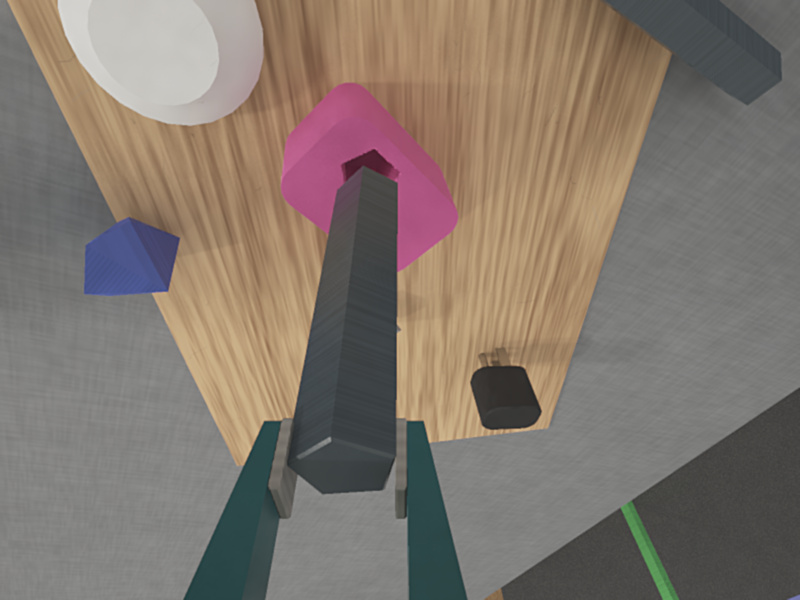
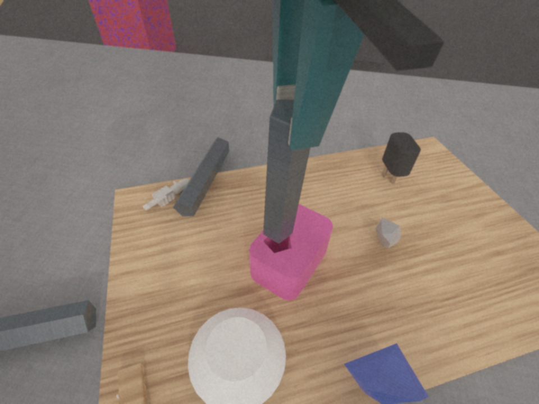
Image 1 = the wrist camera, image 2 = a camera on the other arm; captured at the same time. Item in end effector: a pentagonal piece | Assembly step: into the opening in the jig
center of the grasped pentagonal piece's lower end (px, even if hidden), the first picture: (369, 194)
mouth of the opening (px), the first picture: (369, 178)
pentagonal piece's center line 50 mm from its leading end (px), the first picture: (360, 286)
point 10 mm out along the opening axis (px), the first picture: (371, 191)
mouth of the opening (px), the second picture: (278, 240)
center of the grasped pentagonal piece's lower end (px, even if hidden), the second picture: (277, 230)
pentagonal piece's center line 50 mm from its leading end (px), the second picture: (282, 186)
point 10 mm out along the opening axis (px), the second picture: (278, 232)
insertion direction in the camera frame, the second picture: [-0.02, 0.69, 0.73]
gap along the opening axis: 15.0 mm
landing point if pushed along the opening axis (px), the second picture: (276, 242)
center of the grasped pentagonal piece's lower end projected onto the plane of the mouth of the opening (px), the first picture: (366, 174)
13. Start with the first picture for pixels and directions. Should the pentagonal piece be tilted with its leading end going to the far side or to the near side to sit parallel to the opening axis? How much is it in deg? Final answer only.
near side, 1°
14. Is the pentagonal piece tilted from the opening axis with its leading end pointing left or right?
right
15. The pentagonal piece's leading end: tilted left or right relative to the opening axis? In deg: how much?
right, 7°
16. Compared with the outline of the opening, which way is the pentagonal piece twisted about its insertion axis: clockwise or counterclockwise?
It's twisted counterclockwise.
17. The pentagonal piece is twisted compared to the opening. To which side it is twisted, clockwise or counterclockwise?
Counterclockwise
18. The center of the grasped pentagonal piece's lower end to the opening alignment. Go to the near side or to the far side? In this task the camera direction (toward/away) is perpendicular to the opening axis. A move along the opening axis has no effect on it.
far side
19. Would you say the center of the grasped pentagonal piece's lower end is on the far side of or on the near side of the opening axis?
near side
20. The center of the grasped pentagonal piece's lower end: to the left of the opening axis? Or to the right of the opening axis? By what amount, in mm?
left, 0.9 mm
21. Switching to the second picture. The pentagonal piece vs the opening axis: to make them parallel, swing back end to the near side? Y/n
no
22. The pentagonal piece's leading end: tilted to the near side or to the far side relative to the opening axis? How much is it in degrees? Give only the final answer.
far side, 7°
